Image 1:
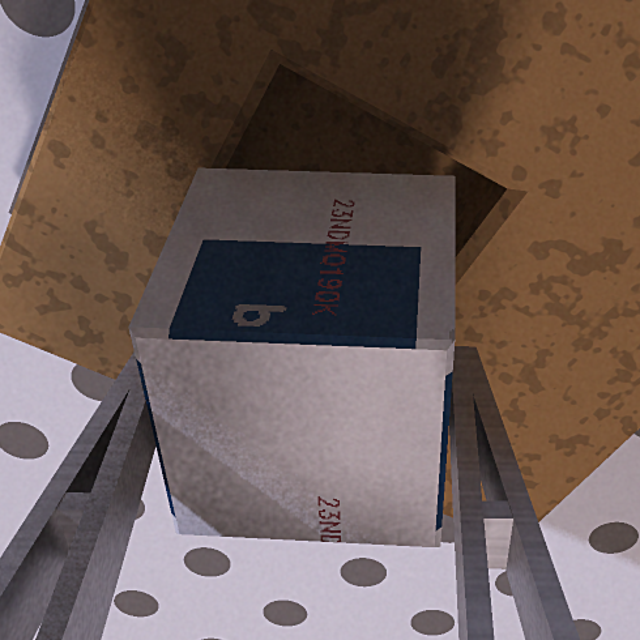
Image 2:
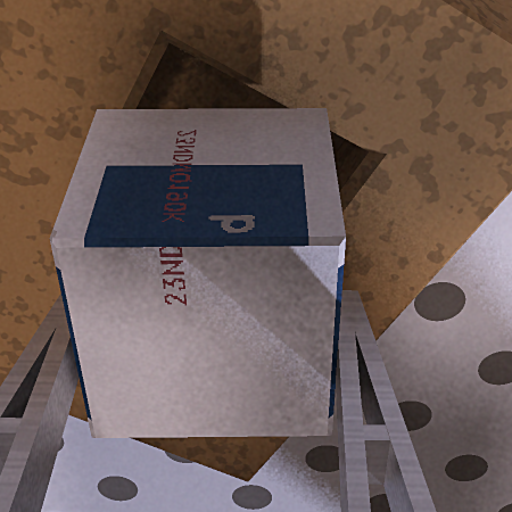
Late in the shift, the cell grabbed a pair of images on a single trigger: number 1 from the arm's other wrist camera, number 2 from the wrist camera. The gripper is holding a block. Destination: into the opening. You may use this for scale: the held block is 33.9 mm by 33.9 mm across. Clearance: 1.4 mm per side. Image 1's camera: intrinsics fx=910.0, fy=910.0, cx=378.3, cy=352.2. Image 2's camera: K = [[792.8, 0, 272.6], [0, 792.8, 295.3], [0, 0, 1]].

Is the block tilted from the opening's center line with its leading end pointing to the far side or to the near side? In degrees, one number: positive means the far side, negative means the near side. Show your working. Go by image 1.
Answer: If it were straight, the block would be seen about 35° from end-on
It's seen about 36° from end-on
Its back end leans 36 - 35 = 1° to the far side, so its leading end points to the near side
Answer: -1

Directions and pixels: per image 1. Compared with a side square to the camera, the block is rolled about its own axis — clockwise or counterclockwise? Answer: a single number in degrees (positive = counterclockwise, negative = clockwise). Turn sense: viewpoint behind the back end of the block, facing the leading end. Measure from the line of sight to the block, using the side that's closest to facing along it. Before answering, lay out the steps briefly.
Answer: Across its leading end, its midline runs from (219, 269) to (443, 278)
Square to the camera, that would run from (219, 253) to (440, 294)
So it's rolled about 10° counterclockwise
Answer: 10

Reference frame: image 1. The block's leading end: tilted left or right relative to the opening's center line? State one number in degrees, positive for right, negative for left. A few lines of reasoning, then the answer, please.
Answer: Leading end at (330, 274)
30 mm back along its center line: (304, 420)
If it were straight, that would be at (313, 418)
The difference has a component of 9.1 px left
At about 8.46 px/mm, that's 9.1 / 8.46 = 1.1 mm
Its back end leans asin(1.1 / 30) = 2° that way, so its leading end points right
Answer: 2

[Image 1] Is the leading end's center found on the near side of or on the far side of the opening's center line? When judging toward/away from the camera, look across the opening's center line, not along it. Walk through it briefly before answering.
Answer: Image 1: leading end at (330, 274), opening at (335, 233)
Image 2: leading end at (217, 204), opening at (219, 191)
Let g be the gap along the axis, d the offset away from image 1's camera, and s the offset to the right in image 1
s ≈ 0.0 mm
In image 1 it looks 5.8 mm out along the axis: 0.53 g + 0.85 d = 5.8
In image 2 it looks 2.1 mm out along the axis: 0.53 g - 0.84 d + 0.03 s = 2.1
Solving: g = 7.4 mm, d = 2.2 mm
Answer: Far side

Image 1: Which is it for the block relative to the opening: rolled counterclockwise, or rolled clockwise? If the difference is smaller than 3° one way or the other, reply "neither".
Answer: Counterclockwise
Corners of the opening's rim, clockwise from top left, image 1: (278, 69), (508, 195), (380, 363), (174, 269)
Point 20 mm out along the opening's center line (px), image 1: (326, 314)
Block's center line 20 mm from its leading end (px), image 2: (211, 279)
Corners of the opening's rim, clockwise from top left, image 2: (167, 47), (369, 157), (260, 304), (79, 221)
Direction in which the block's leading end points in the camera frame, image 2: [-0.01, -0.62, 0.78]
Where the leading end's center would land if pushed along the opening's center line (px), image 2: (220, 180)
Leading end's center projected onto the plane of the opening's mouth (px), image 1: (334, 245)

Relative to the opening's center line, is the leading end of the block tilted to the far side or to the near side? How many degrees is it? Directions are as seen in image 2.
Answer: 1° to the far side

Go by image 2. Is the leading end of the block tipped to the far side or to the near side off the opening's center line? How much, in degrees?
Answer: 1° to the far side
